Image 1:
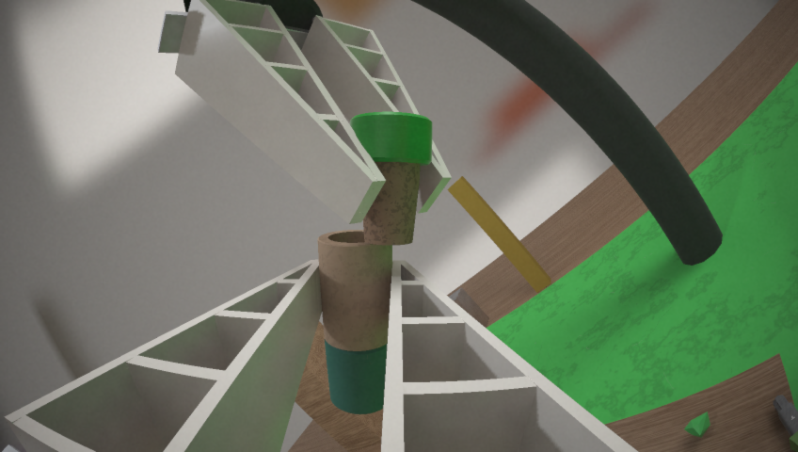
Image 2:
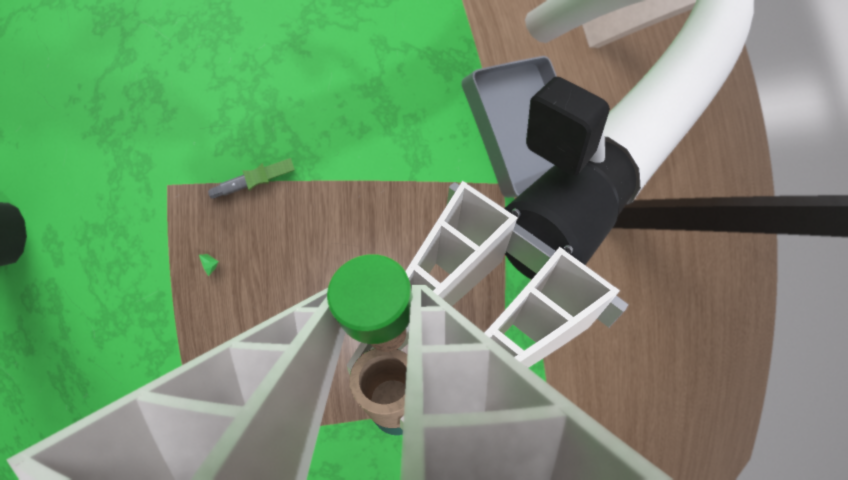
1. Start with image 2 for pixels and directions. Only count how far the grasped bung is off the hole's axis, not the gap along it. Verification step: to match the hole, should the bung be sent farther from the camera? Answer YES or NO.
NO

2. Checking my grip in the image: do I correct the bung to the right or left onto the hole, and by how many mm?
Left, 6 mm

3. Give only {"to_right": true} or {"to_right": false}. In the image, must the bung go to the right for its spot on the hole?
{"to_right": false}

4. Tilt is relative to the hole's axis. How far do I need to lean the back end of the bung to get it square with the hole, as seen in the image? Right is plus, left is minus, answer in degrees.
4°

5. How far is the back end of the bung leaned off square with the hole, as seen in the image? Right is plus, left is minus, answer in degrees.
-4°

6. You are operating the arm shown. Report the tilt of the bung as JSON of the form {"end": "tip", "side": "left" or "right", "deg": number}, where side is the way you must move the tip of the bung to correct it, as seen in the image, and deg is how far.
{"end": "tip", "side": "left", "deg": 4}
